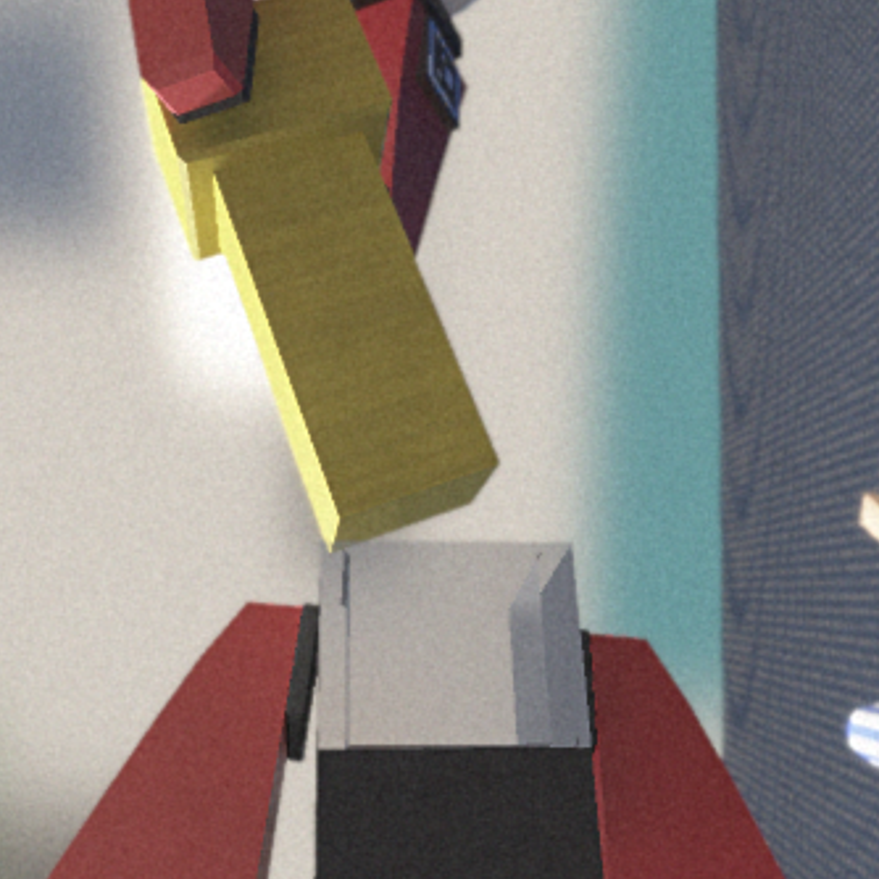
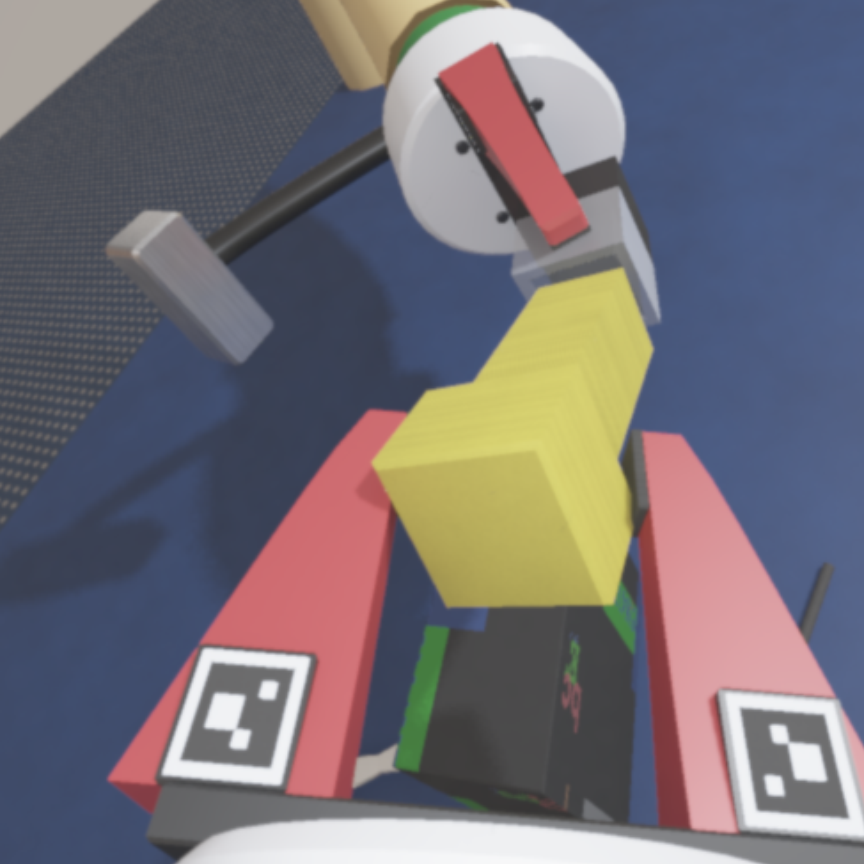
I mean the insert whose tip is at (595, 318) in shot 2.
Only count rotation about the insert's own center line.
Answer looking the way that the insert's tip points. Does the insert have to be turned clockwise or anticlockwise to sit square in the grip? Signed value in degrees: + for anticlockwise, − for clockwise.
-28
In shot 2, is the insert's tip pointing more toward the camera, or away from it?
Away
